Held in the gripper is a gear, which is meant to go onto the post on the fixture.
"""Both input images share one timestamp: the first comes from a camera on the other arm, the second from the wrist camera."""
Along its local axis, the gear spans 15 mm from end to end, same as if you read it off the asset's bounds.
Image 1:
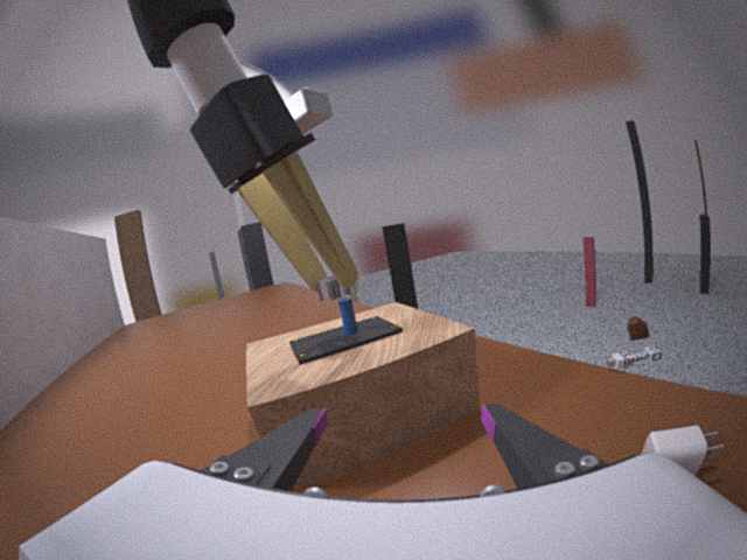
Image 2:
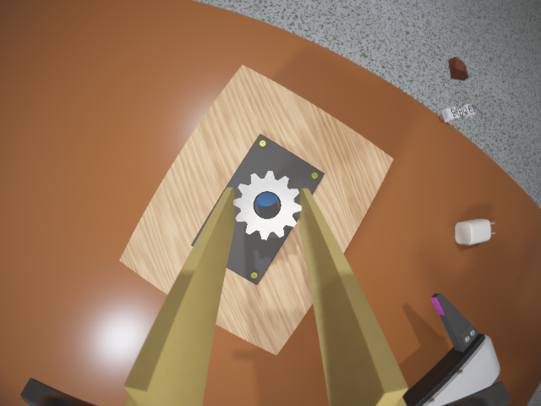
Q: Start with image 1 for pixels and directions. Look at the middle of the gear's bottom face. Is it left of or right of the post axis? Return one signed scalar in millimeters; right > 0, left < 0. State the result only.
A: -3.8

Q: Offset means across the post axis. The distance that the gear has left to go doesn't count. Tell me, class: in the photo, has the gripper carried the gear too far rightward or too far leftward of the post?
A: It has carried it too far leftward.

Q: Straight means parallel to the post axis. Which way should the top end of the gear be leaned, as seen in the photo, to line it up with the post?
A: Right

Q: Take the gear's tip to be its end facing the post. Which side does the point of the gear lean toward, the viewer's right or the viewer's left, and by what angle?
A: The viewer's right, 4°

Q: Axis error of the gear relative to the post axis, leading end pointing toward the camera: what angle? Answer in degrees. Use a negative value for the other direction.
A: 1

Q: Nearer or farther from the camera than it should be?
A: nearer
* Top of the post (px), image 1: (344, 299)
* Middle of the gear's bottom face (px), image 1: (339, 294)
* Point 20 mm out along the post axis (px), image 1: (339, 276)
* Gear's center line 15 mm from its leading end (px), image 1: (334, 277)
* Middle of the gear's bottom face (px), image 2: (267, 205)
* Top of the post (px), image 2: (266, 195)
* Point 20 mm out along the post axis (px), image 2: (268, 192)
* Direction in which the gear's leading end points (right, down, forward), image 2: [-0.01, 0.00, 1.00]
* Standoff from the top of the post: 5.5 mm
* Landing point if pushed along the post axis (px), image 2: (266, 205)
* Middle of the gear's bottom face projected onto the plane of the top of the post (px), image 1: (340, 301)
